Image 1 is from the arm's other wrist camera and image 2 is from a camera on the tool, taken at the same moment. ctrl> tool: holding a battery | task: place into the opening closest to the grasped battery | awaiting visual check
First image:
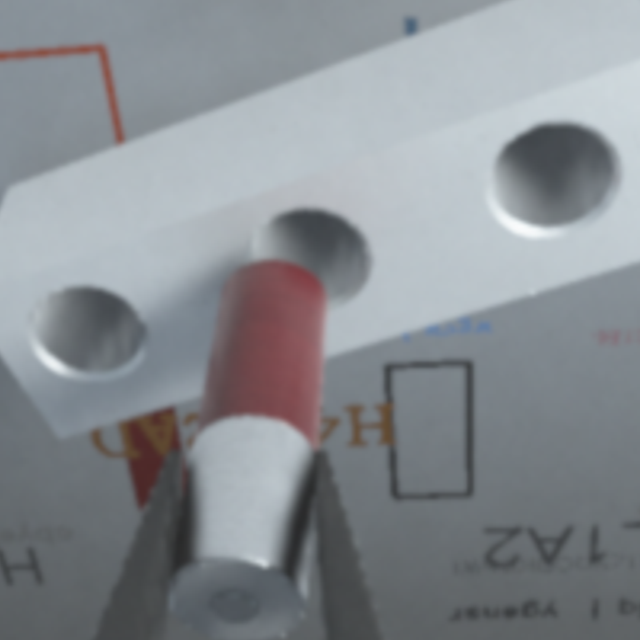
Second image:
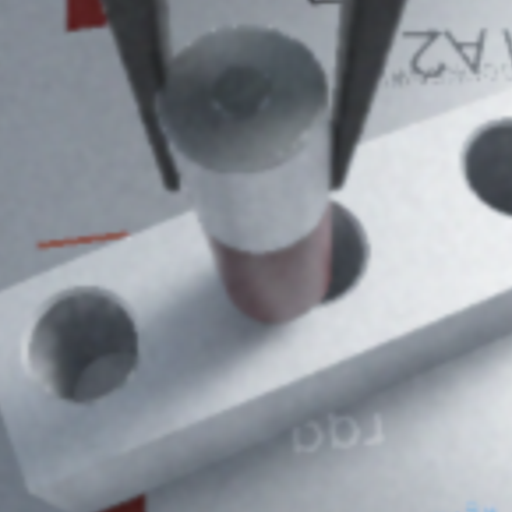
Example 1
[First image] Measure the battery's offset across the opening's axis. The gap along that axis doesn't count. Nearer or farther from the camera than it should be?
farther
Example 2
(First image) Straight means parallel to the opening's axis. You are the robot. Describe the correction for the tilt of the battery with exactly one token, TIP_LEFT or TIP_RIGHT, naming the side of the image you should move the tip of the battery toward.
TIP_LEFT
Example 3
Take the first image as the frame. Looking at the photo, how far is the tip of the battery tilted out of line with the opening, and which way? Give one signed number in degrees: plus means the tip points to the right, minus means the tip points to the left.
2°
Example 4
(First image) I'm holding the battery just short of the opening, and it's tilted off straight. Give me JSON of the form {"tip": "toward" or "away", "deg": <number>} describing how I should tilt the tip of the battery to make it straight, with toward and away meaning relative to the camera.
{"tip": "away", "deg": 4}
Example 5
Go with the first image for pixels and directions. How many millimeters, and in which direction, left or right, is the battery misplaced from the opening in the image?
6.1 mm, left
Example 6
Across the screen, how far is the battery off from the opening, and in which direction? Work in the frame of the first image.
6.1 mm to the left
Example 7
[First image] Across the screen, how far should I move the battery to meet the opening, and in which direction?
6.1 mm to the right
